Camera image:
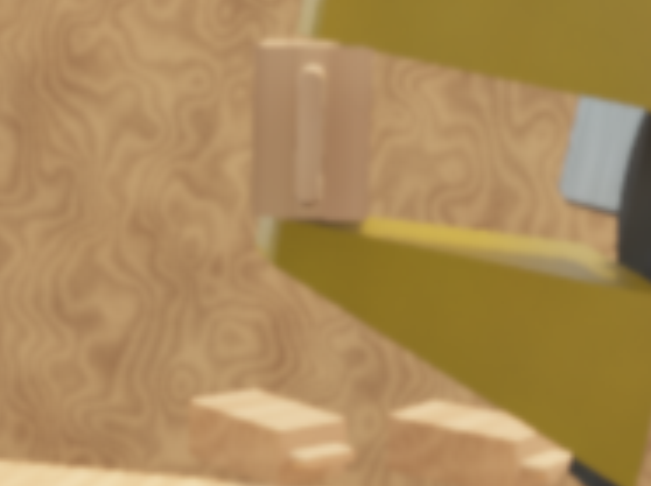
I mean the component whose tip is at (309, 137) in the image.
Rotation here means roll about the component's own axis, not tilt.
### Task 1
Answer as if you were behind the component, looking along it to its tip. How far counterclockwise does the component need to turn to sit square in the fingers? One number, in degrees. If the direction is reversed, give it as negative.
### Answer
9.9
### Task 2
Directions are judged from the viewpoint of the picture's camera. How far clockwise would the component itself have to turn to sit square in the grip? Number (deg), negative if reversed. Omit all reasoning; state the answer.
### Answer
9.9
